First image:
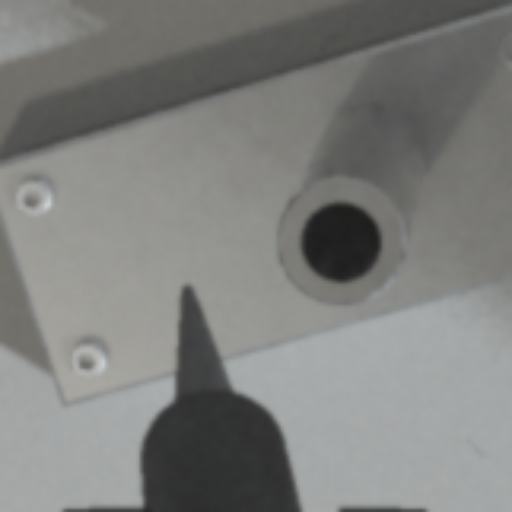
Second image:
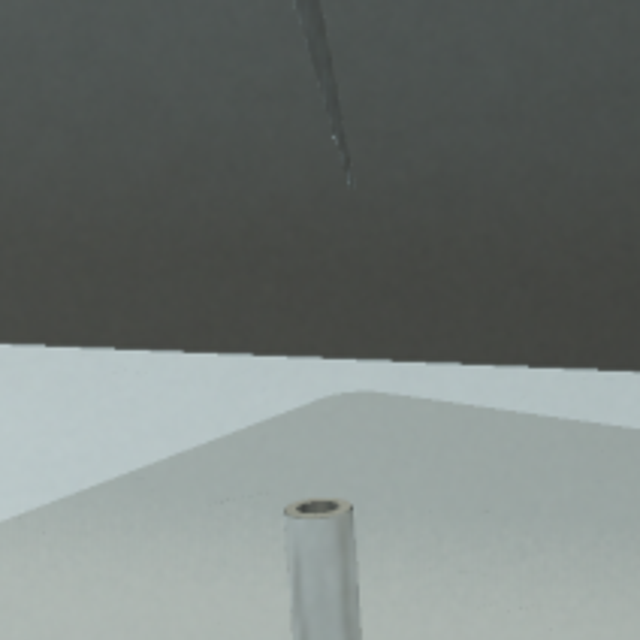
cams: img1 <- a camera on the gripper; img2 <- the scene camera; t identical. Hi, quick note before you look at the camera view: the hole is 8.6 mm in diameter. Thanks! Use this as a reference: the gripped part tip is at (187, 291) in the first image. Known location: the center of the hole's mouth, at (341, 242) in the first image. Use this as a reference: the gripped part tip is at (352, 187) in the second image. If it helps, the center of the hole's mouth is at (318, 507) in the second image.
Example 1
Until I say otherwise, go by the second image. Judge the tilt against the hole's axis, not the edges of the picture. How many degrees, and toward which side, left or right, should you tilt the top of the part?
10 degrees, right

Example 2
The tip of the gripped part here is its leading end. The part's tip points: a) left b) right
b

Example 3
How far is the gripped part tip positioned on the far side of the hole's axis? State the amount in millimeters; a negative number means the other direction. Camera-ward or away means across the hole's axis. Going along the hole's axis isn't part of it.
-3.7

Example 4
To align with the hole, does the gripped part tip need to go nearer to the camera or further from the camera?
Further

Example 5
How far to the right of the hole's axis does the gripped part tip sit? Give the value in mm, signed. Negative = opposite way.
10.8

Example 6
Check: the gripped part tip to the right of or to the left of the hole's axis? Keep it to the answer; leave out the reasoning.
Right

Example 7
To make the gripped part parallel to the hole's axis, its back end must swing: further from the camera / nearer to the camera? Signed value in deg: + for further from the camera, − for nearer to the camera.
1
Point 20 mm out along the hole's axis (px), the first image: (327, 280)
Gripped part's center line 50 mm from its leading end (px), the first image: (218, 488)
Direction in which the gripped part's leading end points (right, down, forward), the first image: [-0.06, -0.34, 0.94]
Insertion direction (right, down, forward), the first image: [0.10, -0.29, 0.95]
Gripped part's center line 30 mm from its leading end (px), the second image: (315, 34)
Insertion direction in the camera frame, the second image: [0.06, 0.95, 0.29]
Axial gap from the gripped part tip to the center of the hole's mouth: 63.7 mm
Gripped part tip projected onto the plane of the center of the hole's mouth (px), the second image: (373, 509)
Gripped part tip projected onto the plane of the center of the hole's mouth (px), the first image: (262, 168)
